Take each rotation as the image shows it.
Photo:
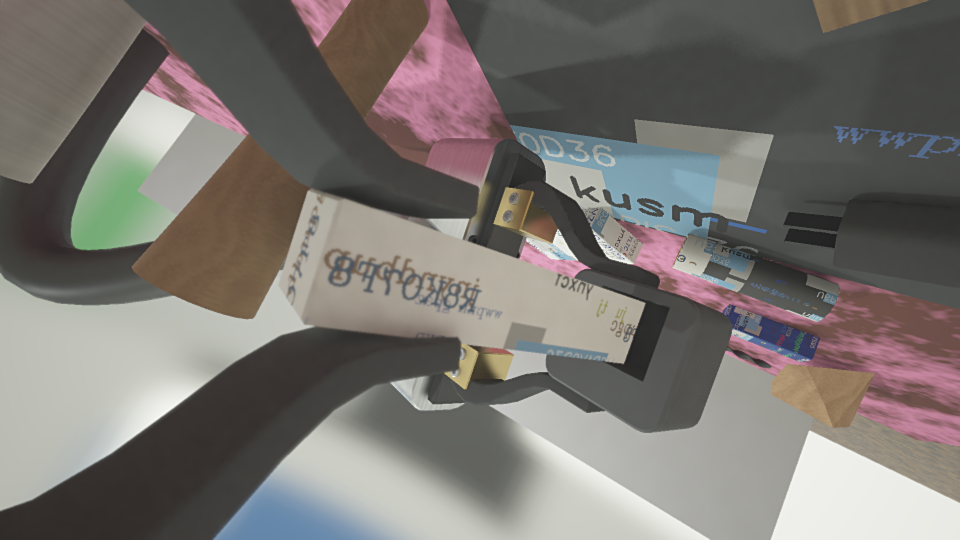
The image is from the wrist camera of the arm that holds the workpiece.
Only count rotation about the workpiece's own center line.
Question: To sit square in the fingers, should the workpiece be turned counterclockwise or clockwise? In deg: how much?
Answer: Counterclockwise, 10.2°
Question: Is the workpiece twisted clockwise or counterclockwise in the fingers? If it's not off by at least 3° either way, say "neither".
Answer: Clockwise
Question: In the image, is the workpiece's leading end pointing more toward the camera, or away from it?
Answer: Away
